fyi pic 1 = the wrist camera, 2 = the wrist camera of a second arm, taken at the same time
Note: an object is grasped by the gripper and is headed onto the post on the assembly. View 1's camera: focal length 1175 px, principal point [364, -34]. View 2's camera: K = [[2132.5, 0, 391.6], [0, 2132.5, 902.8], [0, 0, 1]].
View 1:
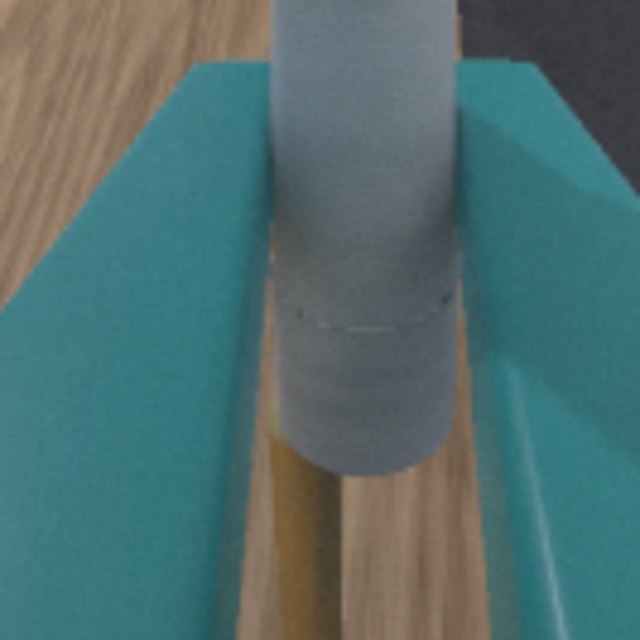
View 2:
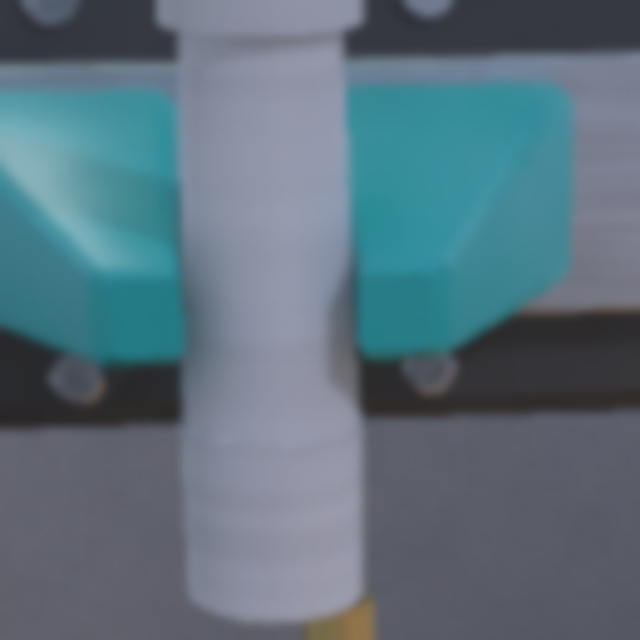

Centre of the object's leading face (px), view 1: [366, 407]
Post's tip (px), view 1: [303, 416]
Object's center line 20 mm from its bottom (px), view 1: [364, 172]
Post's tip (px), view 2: [337, 598]
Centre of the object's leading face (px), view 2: [275, 592]
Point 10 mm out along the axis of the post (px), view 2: [334, 459]
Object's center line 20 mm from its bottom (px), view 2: [268, 310]
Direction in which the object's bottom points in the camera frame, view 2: [0.00, 0.87, 0.50]
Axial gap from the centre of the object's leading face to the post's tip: 0.7 mm
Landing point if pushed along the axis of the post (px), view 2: [276, 601]
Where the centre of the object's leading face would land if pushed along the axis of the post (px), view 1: [366, 413]

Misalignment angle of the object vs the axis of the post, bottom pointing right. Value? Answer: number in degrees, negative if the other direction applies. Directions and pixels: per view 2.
-1

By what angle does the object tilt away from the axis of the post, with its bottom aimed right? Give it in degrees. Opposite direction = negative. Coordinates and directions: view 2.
-1

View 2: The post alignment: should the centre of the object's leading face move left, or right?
Right

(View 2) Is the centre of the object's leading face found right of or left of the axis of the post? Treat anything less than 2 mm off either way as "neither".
Left

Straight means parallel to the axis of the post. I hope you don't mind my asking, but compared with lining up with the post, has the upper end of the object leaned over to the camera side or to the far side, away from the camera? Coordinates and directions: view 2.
Camera side

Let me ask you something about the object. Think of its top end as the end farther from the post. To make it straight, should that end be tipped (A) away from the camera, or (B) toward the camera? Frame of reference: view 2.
A

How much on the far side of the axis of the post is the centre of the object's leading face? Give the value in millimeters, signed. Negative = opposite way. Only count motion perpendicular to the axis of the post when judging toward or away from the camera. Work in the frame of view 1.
0.0
